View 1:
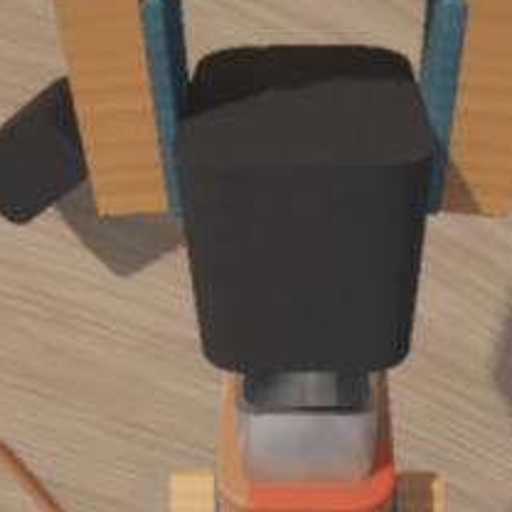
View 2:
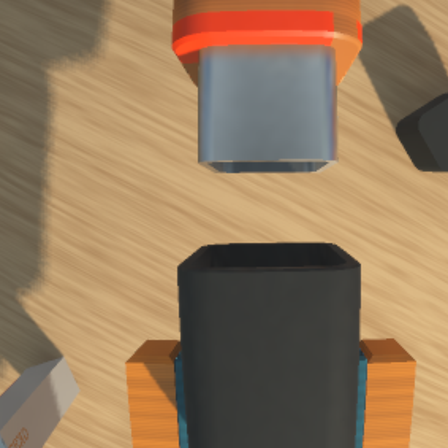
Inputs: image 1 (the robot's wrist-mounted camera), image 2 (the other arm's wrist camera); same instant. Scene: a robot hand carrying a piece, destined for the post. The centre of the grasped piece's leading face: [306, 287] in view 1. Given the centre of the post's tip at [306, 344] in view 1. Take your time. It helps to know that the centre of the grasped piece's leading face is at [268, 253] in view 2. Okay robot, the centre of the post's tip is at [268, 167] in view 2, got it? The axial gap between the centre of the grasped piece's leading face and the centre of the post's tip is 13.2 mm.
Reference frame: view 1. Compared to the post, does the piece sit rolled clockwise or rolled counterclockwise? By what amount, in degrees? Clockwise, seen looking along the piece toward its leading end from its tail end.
0°

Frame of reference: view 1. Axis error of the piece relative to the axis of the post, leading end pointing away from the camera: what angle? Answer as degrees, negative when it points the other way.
-1

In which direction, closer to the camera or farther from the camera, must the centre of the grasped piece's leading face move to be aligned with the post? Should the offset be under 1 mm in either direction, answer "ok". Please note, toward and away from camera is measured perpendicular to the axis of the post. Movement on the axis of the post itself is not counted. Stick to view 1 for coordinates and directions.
farther

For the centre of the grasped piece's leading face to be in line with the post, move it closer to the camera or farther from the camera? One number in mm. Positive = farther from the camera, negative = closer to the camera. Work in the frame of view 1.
+3.1
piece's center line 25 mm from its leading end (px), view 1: [303, 108]
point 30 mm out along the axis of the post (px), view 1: [305, 160]
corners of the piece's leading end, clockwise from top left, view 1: [218, 221], [393, 220], [415, 376], [197, 376]
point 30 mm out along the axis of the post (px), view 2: [269, 353]
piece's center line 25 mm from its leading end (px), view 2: [271, 405]
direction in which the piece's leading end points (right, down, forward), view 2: [-0.02, -1.00, -0.10]
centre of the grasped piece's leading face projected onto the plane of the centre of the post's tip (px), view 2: [268, 166]
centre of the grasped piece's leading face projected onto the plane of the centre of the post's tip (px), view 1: [306, 360]
